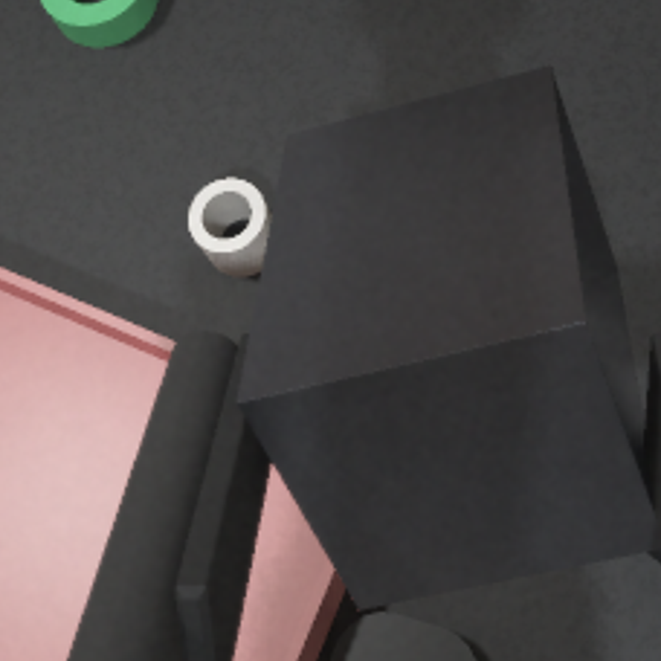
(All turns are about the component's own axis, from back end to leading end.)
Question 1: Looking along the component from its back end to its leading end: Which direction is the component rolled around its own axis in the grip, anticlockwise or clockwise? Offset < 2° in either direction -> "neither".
anticlockwise
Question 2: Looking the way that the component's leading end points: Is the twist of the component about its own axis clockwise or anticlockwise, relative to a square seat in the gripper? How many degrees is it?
anticlockwise, 17°
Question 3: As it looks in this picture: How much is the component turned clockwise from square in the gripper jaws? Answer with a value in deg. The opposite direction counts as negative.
-17
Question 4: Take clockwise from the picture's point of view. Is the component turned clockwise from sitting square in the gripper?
no
